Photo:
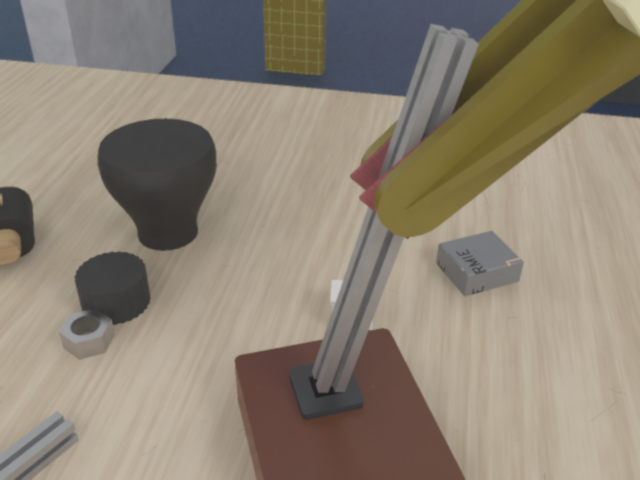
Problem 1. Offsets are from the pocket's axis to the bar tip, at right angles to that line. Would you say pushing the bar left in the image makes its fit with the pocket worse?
No
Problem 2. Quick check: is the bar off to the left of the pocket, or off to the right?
It's off to the right.
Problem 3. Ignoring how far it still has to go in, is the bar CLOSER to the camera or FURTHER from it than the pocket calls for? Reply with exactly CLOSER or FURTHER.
CLOSER
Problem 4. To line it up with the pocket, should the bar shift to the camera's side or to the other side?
the other side
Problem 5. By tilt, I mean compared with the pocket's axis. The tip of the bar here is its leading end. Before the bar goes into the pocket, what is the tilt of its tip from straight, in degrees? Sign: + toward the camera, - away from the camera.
+3°
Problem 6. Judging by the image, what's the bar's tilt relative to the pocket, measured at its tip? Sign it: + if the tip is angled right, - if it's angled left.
-13°
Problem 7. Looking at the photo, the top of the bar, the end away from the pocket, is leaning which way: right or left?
right
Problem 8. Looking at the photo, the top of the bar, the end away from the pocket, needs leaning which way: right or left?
left
